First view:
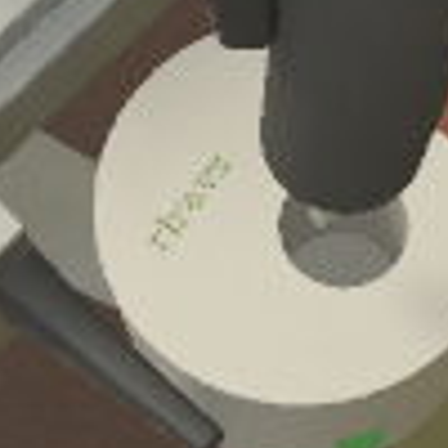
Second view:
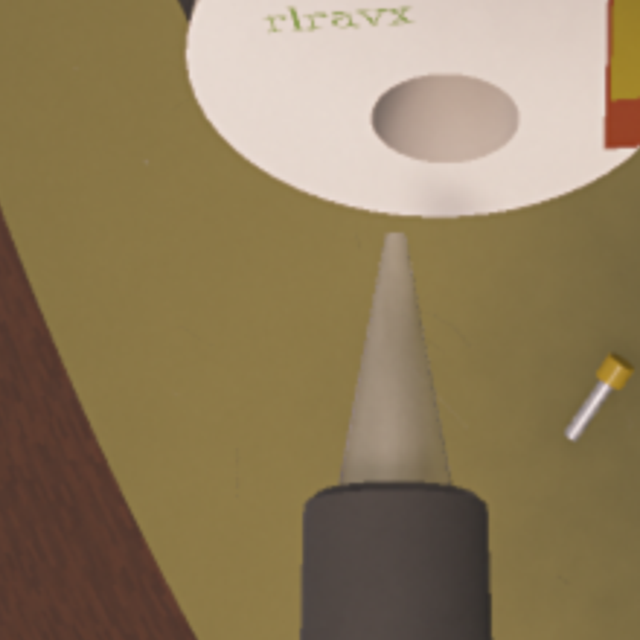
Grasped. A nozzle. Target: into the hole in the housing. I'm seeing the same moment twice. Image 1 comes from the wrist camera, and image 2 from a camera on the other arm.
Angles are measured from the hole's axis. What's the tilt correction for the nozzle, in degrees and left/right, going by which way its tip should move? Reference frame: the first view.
4° right

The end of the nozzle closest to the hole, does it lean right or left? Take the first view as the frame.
It leans left.

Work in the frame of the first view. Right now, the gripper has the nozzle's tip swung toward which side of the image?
Left

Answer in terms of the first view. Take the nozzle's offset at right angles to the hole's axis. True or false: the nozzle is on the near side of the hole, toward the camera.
True

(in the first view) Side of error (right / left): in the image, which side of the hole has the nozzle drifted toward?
Left

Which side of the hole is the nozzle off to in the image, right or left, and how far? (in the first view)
Left, 2.7 mm

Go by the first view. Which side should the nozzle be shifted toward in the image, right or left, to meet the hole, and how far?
Right, 2.7 mm
